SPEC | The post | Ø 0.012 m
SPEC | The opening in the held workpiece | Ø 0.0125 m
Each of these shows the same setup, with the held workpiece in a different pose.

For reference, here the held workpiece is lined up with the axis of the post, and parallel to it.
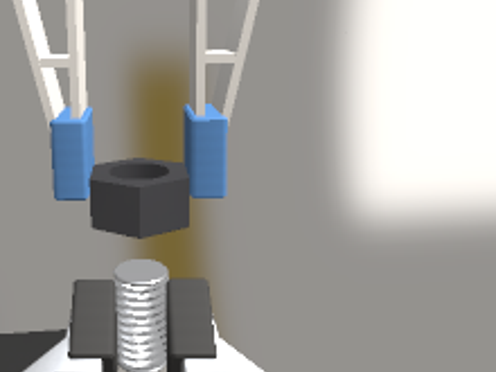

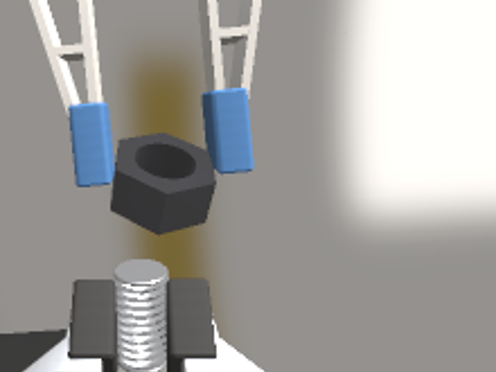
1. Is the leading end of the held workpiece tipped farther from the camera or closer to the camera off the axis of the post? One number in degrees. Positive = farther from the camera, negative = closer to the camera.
+19
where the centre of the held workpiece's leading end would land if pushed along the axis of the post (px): x=157, y=266

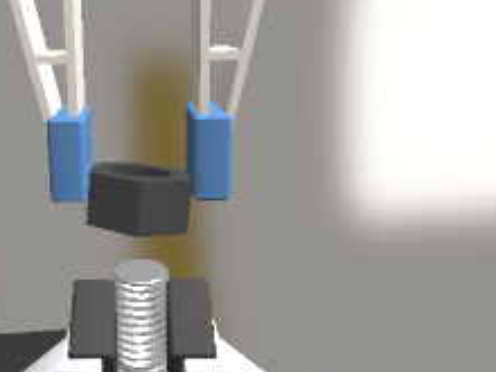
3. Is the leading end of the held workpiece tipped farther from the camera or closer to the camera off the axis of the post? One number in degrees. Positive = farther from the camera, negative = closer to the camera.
-6
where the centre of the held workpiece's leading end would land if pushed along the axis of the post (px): x=137, y=279

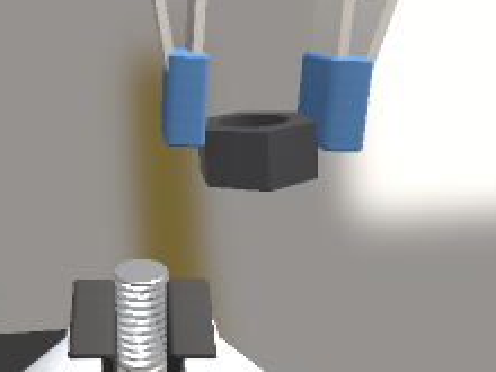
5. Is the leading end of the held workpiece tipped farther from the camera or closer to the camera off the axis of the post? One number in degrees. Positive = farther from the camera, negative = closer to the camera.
0
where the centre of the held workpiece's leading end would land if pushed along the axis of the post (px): x=252, y=288

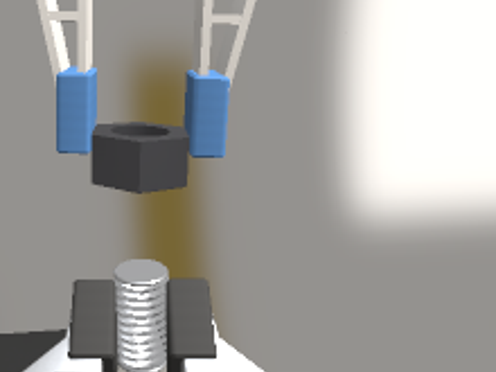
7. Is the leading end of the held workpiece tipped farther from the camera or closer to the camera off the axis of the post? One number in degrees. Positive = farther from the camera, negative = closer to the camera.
-1
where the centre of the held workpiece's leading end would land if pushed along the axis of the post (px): x=140, y=262

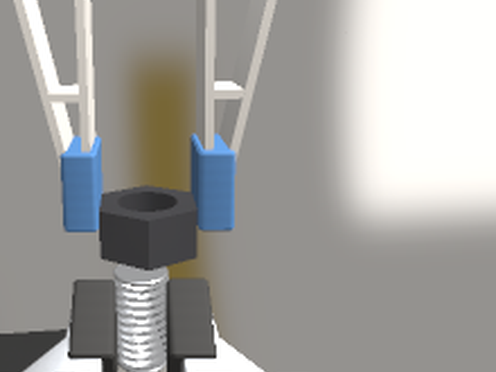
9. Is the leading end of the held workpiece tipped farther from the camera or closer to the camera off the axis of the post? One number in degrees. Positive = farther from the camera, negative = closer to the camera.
0
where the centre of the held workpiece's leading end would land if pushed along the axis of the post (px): x=148, y=269

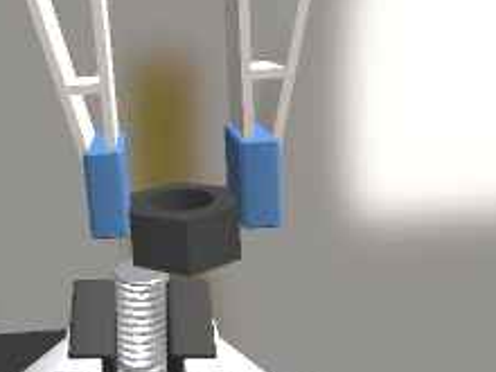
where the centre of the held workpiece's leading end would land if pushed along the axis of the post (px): x=184, y=293

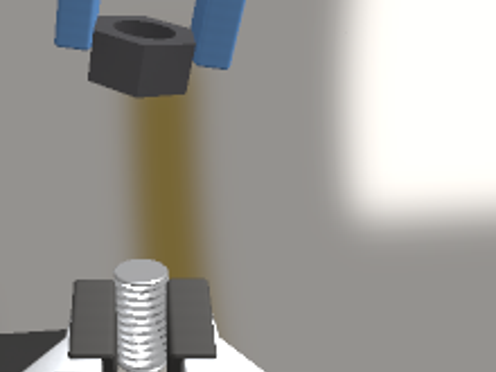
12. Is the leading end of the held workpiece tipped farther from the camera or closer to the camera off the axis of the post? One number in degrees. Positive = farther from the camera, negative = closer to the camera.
+14
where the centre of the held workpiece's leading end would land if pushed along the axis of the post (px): x=140, y=261
